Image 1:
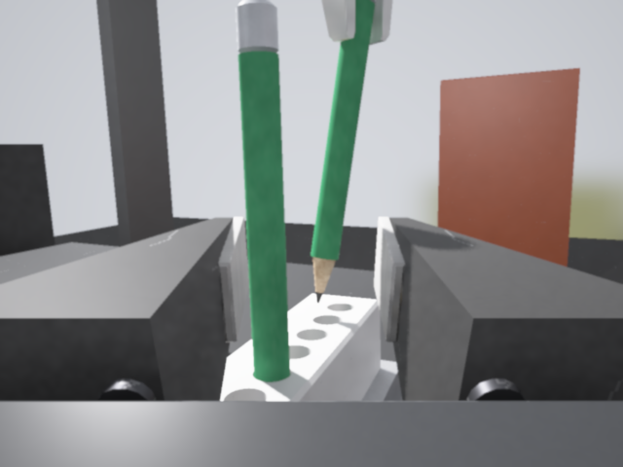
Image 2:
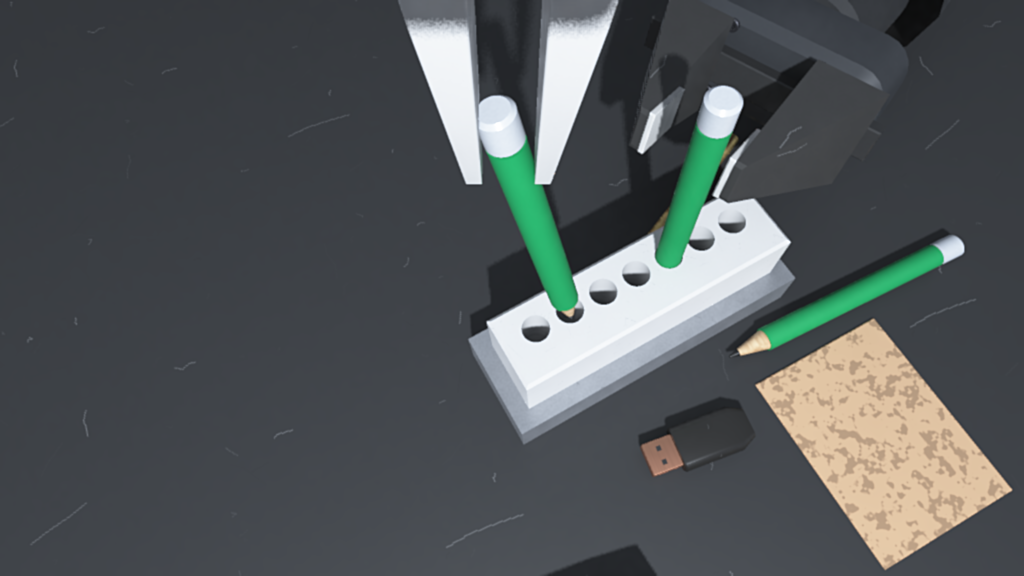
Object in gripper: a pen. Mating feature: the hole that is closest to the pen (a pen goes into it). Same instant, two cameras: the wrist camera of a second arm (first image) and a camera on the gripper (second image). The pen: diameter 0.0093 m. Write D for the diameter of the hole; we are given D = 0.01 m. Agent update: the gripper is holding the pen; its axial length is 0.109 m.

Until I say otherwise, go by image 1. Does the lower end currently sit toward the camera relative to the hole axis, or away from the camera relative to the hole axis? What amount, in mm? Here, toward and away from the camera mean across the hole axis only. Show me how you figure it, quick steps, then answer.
Image 1: lower end at (318, 303), hole at (327, 319)
Image 2: lower end at (571, 317), hole at (569, 310)
Let g be the gap along the axis, d the offset away from image 1's camera, and s the offset to the right in image 1
s ≈ -3.0 mm
In image 1 it looks 5.6 mm out along the axis: 0.94 g + 0.34 d = 5.6
In image 2 it looks -2.3 mm out along the axis: 0.36 g - 0.77 d + 0.52 s = -2.3
Solving: g = 4.8 mm, d = 3.2 mm
=> Away, 3.2 mm
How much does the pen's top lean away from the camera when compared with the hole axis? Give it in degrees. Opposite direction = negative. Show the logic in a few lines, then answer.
If it were straight, the pen would be seen about 72° from end-on
It's seen about 76° from end-on
Its top leans 76 - 72 = 4° away from the camera, so its lower end points toward the camera
=> 4
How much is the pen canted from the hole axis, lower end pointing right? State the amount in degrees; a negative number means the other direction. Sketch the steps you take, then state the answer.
Lower end at (318, 303)
50 mm back along its center line: (339, 155)
If it were straight, that would be at (314, 153)
The difference has a component of 24.8 px right
At about 3.09 px/mm, that's 24.8 / 3.09 = 8.0 mm
Its top leans asin(8.0 / 50) = 9° that way, so its lower end points left
=> -9
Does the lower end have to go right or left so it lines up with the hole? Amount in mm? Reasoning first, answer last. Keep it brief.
Lower end at (318, 303), hole at (327, 319)
Gap along the axis ≈ 4.8 mm
Pushed straight in, it lands at (318, 316)
Its miss has a component of 9.0 px left
Scale that way ≈ 2.97 px/mm
Offset = 9.0 / 2.97 = 3.0 mm
=> Right, 3.0 mm
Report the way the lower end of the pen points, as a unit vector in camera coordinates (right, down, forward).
[-0.14, 0.99, 0.10]
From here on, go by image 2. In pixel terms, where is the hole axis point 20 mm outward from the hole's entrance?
(571, 287)
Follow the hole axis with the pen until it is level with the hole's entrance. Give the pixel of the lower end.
(571, 322)
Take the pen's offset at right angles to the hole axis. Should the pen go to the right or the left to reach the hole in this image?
The left
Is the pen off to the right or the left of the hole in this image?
The right
